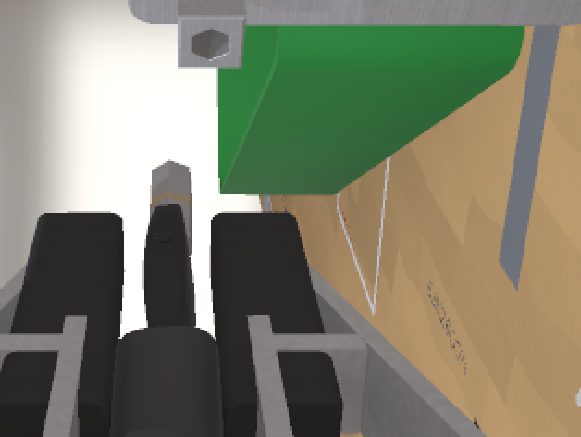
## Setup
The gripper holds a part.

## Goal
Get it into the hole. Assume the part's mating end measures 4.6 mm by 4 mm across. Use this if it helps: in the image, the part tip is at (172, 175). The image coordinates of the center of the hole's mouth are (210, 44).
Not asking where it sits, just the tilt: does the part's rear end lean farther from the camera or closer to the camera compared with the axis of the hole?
closer
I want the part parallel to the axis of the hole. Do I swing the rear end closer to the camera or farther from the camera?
farther
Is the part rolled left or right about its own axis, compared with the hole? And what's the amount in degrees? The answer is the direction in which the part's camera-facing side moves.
7.3° left
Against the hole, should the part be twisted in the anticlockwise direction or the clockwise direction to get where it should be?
clockwise
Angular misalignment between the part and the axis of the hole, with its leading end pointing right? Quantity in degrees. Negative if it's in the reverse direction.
0.1
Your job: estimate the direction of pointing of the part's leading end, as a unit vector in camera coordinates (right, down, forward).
[0.02, -0.54, 0.84]
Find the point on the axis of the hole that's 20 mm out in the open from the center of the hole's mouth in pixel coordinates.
(216, 175)
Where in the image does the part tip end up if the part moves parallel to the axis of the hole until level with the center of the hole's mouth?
(172, 44)
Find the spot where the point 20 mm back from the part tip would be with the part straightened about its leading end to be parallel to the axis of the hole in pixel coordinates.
(171, 353)
